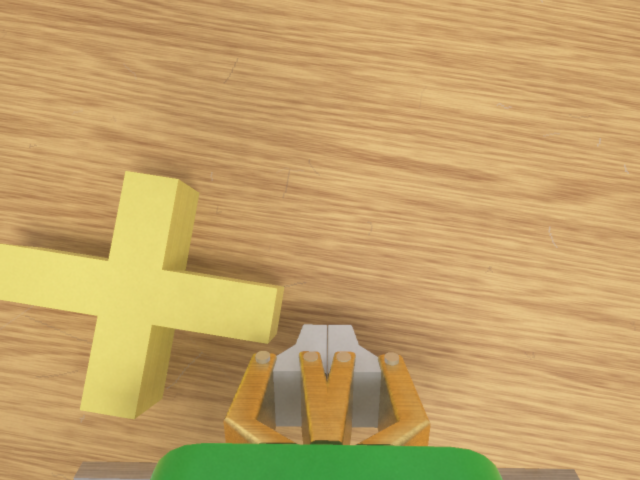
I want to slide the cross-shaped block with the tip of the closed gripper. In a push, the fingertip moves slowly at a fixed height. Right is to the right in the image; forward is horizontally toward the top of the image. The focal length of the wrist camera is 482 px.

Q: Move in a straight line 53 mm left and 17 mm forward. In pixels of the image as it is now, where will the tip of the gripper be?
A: (184, 304)

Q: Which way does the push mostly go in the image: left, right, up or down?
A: left

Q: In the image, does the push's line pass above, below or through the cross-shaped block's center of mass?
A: Through it

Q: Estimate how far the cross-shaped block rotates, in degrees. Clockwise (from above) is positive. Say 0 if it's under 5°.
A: 0
